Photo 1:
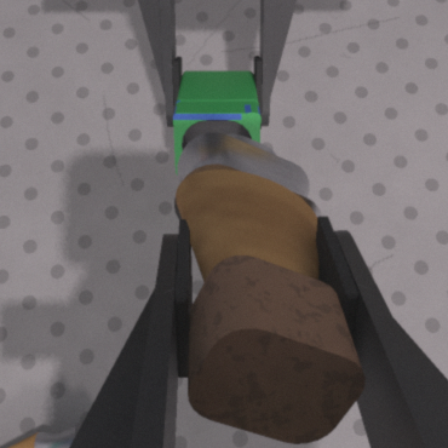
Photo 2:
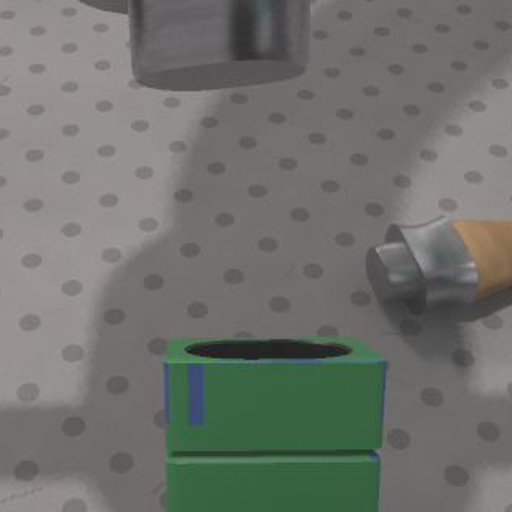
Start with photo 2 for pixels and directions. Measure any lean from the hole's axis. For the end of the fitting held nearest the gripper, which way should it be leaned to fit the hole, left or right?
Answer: right
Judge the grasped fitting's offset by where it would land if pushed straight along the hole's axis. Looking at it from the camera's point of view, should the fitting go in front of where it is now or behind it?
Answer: behind
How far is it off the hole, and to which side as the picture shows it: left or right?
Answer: 4.5 mm to the left
